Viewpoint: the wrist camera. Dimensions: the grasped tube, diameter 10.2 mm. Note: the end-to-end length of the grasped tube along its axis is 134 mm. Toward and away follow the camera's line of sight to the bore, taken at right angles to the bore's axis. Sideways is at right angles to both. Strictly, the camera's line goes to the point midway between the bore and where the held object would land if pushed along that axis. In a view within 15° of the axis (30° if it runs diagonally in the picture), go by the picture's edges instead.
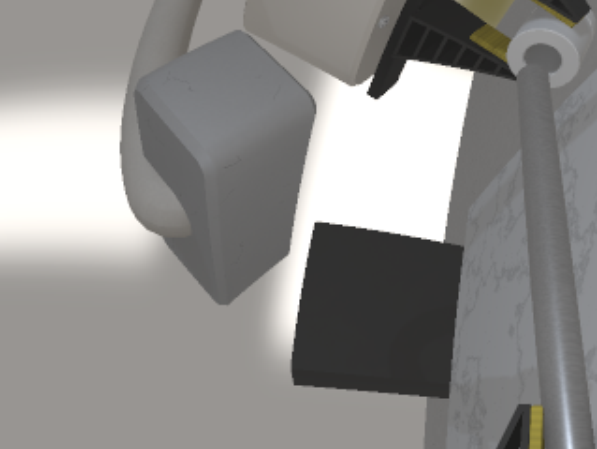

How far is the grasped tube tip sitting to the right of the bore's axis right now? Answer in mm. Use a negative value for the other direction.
-0.1
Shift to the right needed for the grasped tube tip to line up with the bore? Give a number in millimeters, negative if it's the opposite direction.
0.1
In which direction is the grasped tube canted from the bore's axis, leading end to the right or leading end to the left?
left
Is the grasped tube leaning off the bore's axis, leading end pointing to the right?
no
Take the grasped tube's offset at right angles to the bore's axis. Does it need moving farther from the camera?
No.
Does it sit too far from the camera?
Yes.
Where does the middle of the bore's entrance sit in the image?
(542, 60)
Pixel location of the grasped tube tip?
(532, 76)
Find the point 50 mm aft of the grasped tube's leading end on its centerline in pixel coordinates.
(543, 185)
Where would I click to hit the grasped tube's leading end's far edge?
(526, 88)
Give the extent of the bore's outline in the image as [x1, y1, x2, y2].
[523, 44, 561, 75]
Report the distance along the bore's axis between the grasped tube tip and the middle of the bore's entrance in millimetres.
7.0 mm
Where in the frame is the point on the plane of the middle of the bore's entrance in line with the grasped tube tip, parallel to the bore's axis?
(538, 66)
